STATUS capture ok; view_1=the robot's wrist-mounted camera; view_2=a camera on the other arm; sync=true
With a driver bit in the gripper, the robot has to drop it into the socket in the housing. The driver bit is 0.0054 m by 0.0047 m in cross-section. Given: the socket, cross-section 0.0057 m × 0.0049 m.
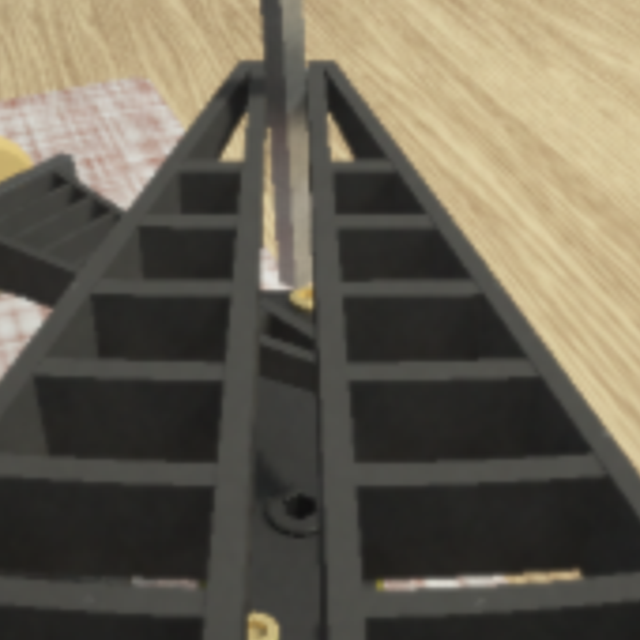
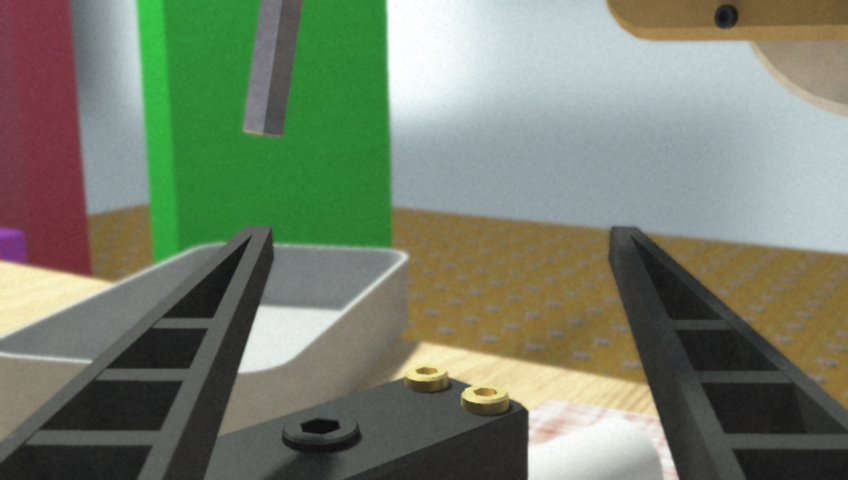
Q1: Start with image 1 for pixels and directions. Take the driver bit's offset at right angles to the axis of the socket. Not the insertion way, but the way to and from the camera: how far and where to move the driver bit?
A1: 7.3 mm closer to the camera
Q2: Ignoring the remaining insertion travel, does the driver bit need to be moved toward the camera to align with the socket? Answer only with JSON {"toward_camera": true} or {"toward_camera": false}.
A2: {"toward_camera": true}
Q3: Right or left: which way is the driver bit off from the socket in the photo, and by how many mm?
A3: Left, 1.0 mm
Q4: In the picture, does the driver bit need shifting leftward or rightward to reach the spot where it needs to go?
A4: It needs shifting rightward.
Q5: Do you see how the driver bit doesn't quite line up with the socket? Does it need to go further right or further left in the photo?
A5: It needs to go further right.
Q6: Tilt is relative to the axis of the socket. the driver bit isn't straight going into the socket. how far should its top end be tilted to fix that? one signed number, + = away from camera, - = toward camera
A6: +11°
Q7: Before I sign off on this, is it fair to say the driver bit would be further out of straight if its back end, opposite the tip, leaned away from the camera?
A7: No
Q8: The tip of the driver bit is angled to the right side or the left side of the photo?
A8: It is angled to the right side.
